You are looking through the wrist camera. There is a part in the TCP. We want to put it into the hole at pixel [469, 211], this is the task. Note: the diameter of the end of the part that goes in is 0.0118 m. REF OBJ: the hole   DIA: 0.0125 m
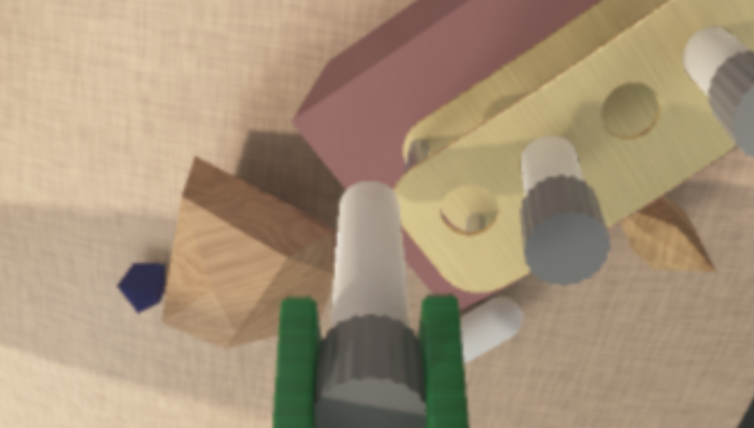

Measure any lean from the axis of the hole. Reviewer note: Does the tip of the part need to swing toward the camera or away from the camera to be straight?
The tip needs to swing 1.8° toward the camera.
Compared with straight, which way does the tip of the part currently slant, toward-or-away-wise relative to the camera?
Away from the camera
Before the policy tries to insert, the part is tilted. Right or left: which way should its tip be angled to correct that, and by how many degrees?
Right, 7.8 degrees
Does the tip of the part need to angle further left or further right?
Further right
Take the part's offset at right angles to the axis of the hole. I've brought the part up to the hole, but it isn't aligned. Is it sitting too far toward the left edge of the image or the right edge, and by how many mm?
The left edge, 20.5 mm
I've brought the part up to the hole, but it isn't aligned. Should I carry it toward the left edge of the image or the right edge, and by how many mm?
The right edge, 20.5 mm
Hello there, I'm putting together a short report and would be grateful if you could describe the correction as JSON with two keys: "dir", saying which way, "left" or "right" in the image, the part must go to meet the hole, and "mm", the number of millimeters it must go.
{"dir": "right", "mm": 20.5}
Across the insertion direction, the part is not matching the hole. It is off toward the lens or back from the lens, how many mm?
Toward the lens, 4.2 mm.
